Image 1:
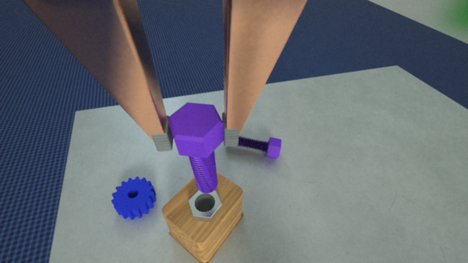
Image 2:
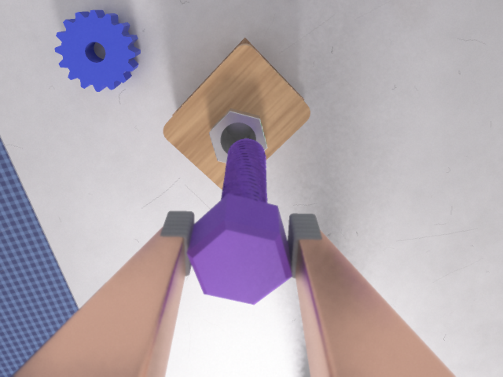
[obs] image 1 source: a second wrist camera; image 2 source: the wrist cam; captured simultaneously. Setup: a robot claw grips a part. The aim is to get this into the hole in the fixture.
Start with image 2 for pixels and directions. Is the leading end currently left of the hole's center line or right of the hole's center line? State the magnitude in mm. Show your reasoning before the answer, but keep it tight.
Leading end at x=246, y=155, hole at x=238, y=140
Gap along the axis ≈ 33.2 mm
Pushed straight in, it lands at x=246, y=140
Its miss has a component of 8.3 px right
Scale that way ≈ 1.7 px/mm
Offset = 8.3 / 1.7 = 4.9 mm
Answer: 4.9 mm right

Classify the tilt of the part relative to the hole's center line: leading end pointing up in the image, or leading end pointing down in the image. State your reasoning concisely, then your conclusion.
Leading end at x=246, y=155
50 mm back along its center line: x=243, y=204
If it were straight, that would be at x=247, y=188
The difference has a component of 16.4 px down in the image
At about 2.29 px/mm, that's 16.4 / 2.29 = 7.2 mm
Its tail end leans asin(7.2 / 50) = 8° that way, so its leading end points up in the image
Answer: Up

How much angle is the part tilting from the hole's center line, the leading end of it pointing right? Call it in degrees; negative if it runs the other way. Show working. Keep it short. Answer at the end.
Leading end at x=246, y=155
50 mm back along its center line: x=243, y=204
If it were straight, that would be at x=247, y=188
The difference has a component of 3.3 px left
At about 2.45 px/mm, that's 3.3 / 2.45 = 1.3 mm
Its tail end leans asin(1.3 / 50) = 1° that way, so its leading end points right
Answer: +1
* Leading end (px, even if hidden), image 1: x=207, y=183
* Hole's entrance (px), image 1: x=204, y=202
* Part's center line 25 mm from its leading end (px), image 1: x=204, y=171
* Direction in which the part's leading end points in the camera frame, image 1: [-0.01, 0.63, 0.78]
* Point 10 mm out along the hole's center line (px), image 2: x=238, y=144
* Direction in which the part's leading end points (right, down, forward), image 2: [0.02, -0.46, 0.89]
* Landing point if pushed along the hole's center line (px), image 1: x=209, y=202
